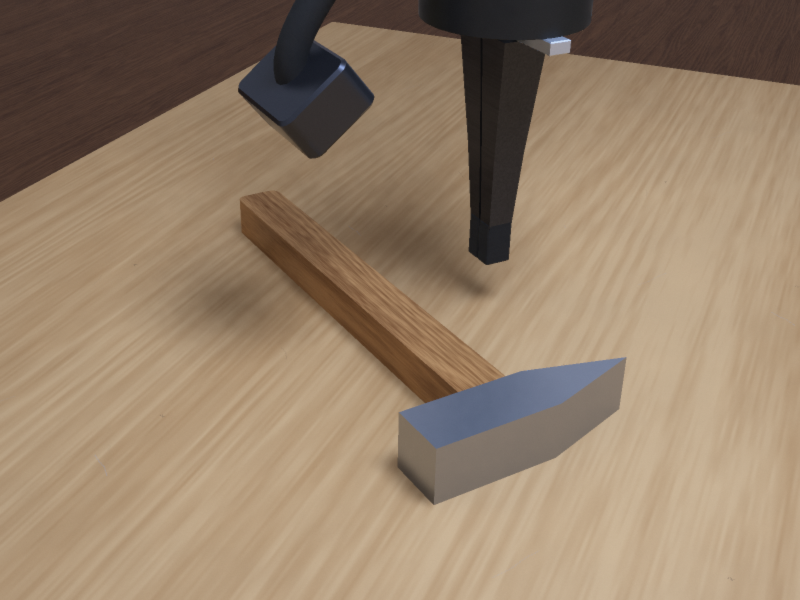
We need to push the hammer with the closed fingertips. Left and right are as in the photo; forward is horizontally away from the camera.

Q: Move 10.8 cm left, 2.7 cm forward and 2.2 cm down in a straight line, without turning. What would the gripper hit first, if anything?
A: The hammer
